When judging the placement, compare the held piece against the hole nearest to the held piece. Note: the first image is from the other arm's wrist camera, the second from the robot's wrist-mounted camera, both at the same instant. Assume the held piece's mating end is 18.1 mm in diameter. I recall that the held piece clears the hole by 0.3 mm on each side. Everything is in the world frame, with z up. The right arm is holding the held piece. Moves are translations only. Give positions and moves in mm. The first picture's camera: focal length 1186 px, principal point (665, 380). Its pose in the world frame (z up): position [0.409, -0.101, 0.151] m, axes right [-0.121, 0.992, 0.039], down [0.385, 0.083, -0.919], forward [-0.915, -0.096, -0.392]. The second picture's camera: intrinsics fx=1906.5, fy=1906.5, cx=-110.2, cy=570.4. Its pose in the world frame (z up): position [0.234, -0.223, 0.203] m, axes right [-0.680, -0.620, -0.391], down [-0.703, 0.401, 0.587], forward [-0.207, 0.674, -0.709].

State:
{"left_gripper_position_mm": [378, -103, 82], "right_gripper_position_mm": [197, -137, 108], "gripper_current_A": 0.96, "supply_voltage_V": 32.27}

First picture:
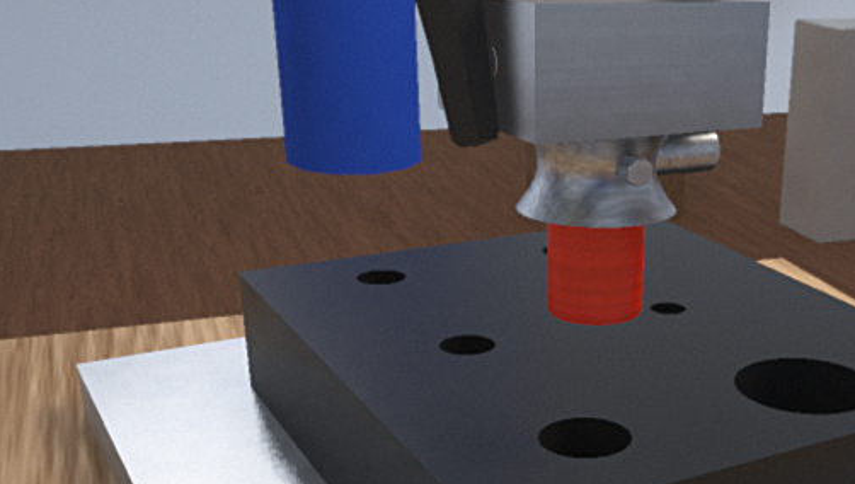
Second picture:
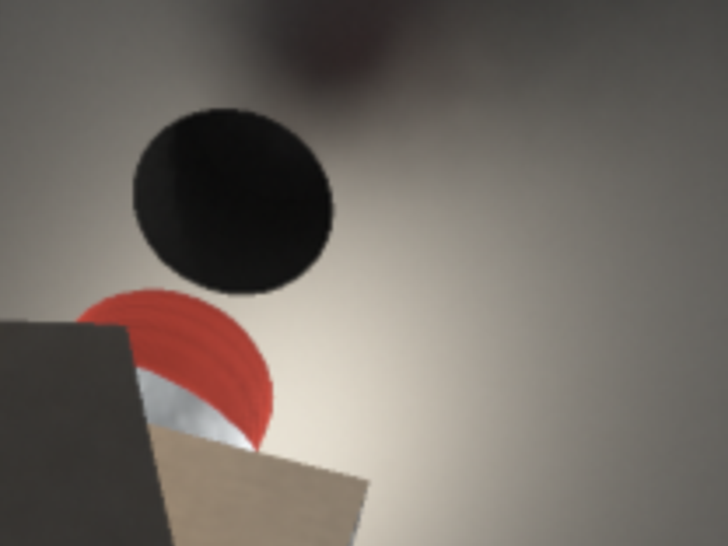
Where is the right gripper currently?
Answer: [197, -137, 108]
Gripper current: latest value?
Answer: 0.96 A
